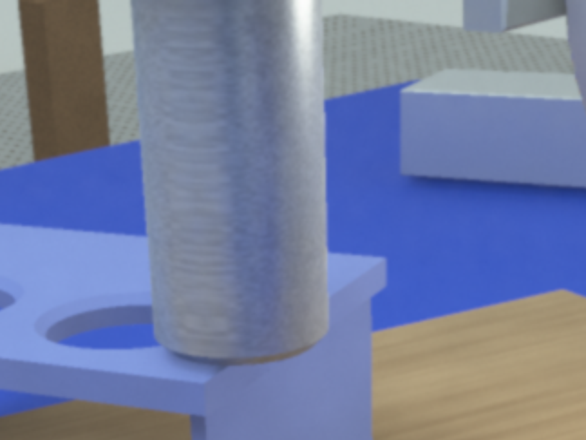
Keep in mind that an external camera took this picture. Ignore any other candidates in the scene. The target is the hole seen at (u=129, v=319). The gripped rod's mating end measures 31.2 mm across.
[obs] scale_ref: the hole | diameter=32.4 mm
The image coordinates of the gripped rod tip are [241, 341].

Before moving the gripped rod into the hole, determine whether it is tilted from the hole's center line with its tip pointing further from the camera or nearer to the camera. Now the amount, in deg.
0.0°

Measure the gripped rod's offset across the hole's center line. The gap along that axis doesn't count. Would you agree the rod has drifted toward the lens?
Yes
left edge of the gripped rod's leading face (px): [166, 345]
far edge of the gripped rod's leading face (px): [238, 318]
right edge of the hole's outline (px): [214, 314]
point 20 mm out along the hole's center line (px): [121, 212]
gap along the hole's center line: 1.2 mm
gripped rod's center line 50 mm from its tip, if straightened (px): [228, 45]
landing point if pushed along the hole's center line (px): [242, 347]
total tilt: 0.0°
